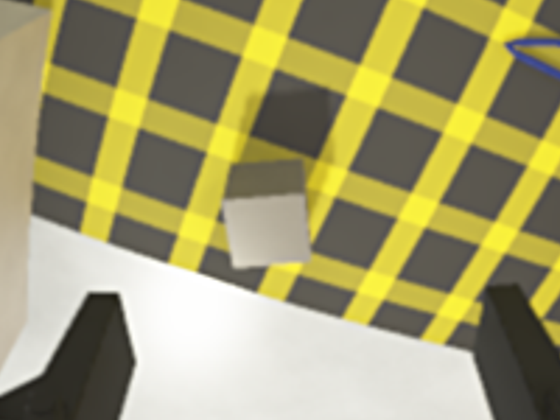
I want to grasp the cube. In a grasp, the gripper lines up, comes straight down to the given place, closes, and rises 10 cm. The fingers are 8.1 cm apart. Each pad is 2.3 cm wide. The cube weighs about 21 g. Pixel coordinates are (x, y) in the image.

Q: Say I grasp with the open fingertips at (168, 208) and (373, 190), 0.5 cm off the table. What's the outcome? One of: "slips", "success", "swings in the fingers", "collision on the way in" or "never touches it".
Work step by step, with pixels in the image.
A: Way in: clear.
The fingers overlap it by 2.4 cm from their tips.
Width at the pads: 2.8 cm
Once gripped, the pads press on it head-on.
Weight: about 21 g
Center of mass: (269, 211), 0.0 cm horizontally from the middle of where it's gripped
The pads can hold that.
Answer: success
